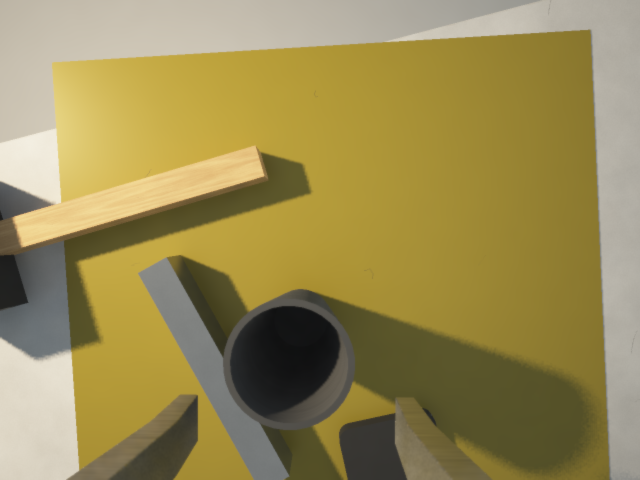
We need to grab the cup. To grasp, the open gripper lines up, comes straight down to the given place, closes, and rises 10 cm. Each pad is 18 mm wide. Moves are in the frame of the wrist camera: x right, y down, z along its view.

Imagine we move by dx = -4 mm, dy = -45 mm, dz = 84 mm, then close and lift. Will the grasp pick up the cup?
No.

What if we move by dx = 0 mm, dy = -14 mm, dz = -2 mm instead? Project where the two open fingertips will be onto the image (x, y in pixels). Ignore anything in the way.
[196, 384] and [396, 386]

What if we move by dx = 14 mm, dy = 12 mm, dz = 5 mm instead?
[236, 441] and [427, 444]

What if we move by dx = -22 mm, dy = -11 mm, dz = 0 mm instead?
[140, 390] and [337, 393]
